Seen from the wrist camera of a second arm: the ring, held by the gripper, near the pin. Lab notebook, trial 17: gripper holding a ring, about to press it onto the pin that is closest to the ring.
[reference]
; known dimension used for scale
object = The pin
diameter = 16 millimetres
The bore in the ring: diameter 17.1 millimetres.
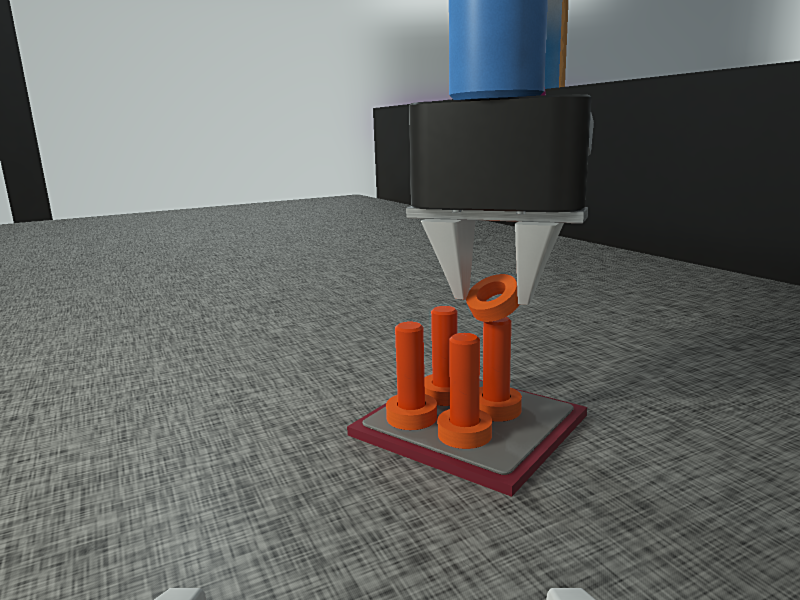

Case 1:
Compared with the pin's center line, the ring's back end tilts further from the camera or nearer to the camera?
Nearer
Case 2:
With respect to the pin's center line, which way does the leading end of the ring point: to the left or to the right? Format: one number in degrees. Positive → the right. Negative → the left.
21
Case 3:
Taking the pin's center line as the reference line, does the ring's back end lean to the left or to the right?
Left
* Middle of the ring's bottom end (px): (496, 303)
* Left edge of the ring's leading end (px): (472, 310)
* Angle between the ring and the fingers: 31°
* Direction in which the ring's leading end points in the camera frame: [0.44, 0.74, 0.51]
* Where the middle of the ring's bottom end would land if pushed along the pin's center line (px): (496, 319)
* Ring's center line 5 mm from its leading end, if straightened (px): (497, 295)
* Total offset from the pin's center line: 0.21 cm
